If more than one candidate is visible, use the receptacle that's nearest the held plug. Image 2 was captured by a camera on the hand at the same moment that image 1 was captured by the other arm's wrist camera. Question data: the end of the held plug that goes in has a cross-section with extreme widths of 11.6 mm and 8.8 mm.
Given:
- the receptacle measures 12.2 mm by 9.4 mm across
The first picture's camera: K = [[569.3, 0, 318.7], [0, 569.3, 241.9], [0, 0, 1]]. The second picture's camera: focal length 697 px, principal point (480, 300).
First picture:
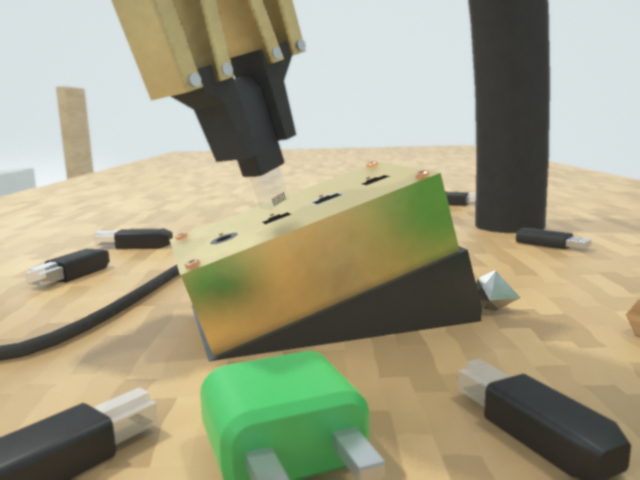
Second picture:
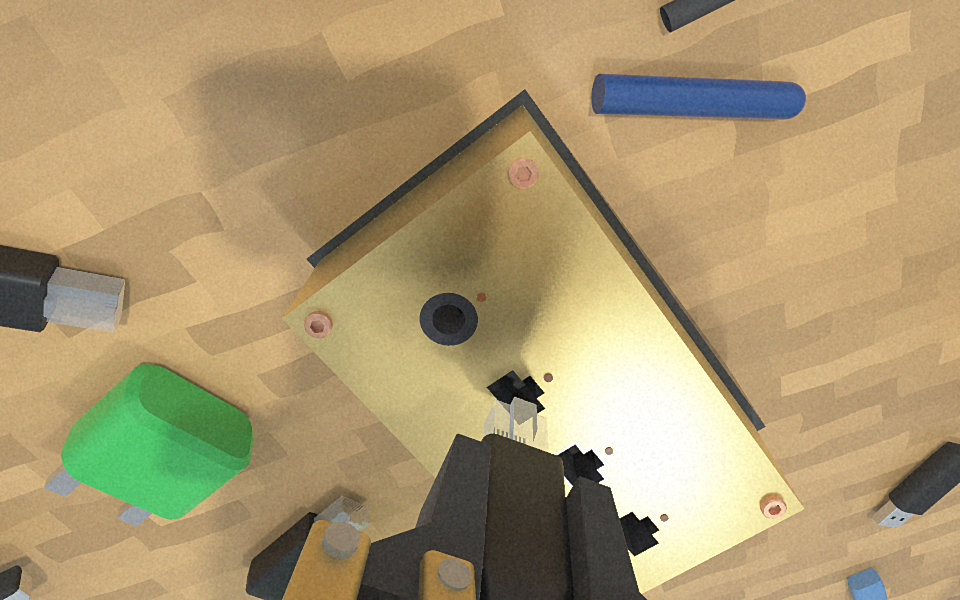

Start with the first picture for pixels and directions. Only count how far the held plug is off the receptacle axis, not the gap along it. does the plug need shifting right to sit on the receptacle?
no
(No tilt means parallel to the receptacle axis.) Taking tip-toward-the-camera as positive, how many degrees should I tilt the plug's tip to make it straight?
3 degrees
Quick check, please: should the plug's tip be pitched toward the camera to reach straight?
Yes
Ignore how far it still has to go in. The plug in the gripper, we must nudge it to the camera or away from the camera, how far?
Away from the camera, 1 mm.
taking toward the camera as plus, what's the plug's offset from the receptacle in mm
+1 mm
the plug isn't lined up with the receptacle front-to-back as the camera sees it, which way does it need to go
back, away from the camera
